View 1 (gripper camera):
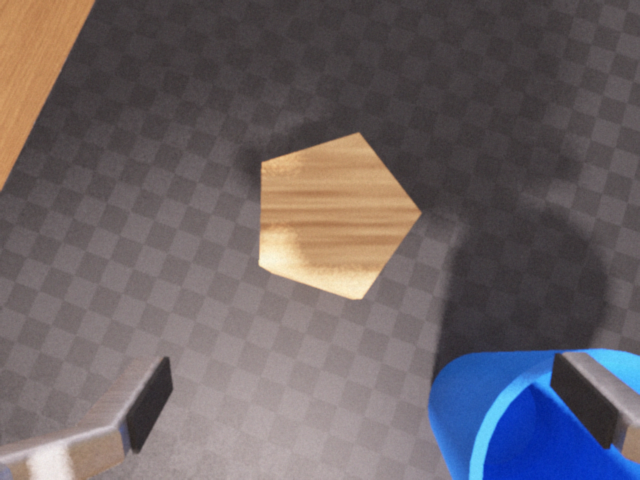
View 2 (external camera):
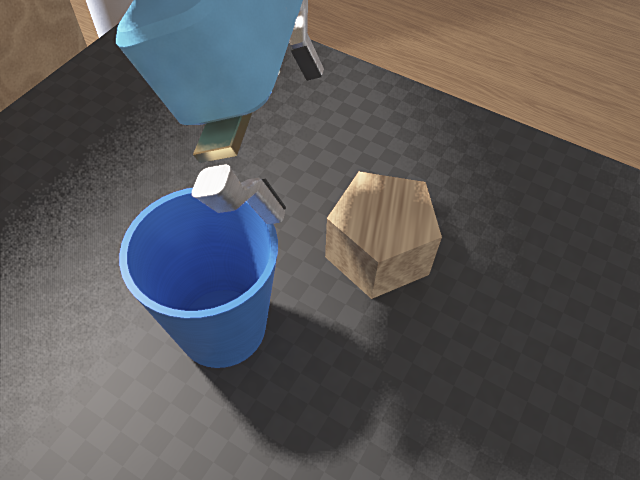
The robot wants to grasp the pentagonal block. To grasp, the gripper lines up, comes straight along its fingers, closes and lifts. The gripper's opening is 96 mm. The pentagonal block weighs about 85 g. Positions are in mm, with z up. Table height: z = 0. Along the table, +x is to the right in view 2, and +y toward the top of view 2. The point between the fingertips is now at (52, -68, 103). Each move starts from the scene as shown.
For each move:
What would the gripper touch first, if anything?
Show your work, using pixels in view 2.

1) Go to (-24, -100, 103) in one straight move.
Path of the gripper's tip: (297, 138) to (143, 183)
Height above the table: 103 mm to 103 mm
Nothing is in the way.
Answer: Nothing

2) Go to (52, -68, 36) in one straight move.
Path of the gripper's tip: (297, 138) to (299, 213)
Height above the table: 103 mm to 36 mm
After 12 mm, a finger hits the cup at (268, 232).
Answer: The cup
